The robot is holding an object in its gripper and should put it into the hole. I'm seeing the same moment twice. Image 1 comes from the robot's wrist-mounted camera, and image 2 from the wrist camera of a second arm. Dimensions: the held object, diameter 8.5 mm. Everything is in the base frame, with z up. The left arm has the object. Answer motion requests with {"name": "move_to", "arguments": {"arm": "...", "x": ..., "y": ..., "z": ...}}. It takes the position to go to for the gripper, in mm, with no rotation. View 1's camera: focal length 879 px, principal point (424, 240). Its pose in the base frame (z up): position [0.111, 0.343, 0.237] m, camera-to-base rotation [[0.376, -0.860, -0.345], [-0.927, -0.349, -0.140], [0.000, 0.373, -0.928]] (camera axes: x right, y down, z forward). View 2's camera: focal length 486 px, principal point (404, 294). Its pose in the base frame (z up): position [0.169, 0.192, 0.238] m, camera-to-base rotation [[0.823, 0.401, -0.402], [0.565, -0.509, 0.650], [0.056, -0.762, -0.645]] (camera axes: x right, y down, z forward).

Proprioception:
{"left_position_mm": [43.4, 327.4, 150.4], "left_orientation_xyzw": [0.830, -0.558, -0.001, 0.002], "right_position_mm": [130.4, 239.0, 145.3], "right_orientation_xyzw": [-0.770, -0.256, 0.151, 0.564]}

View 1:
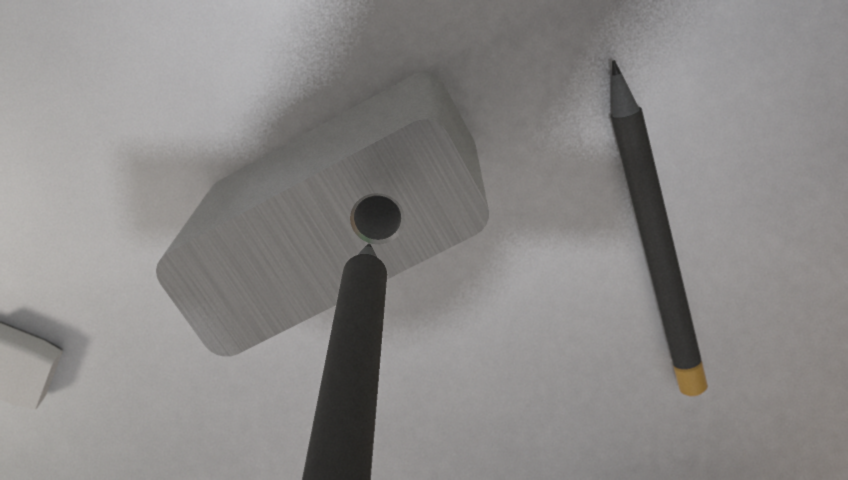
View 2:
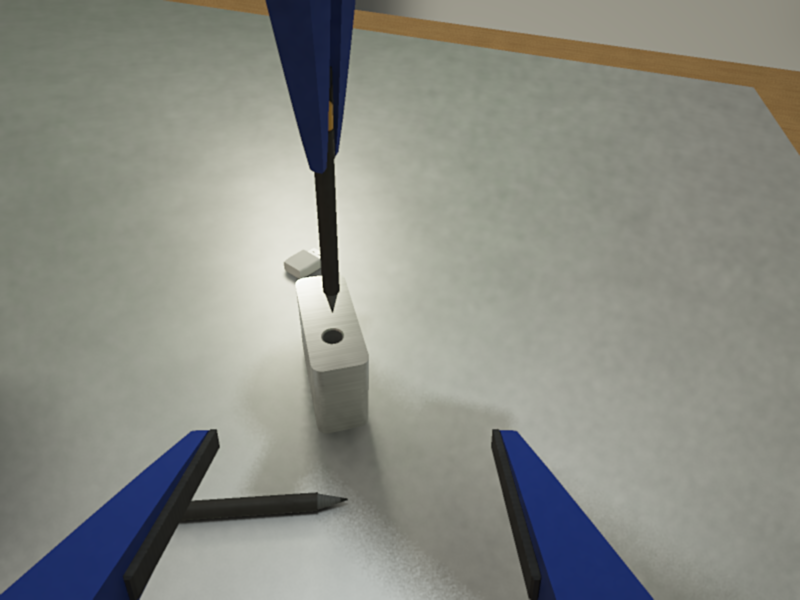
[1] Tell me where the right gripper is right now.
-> [130.4, 239.0, 145.3]

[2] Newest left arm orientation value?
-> [0.830, -0.558, -0.001, 0.002]

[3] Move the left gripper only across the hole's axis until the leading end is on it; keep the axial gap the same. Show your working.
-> Now at [43.4, 327.4, 150.4]
Move by [0.1, -1.0, 0.0]
x: 43.4 + 0.1 = 43.5
y: 327.4 - 1.0 = 326.4
z: 150.4 + 0.0 = 150.4
Final answer: {"name": "move_to", "arguments": {"arm": "left", "x": 43.5, "y": 326.4, "z": 150.4}}

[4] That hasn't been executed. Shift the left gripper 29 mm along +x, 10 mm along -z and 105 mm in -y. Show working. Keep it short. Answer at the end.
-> Now at [43.4, 327.4, 150.4]
Move by [29.0, -105.0, -10.0]
x: 43.4 + 29.0 = 72.4
y: 327.4 - 105.0 = 222.4
z: 150.4 - 10.0 = 140.4
Final answer: {"name": "move_to", "arguments": {"arm": "left", "x": 72.4, "y": 222.4, "z": 140.4}}
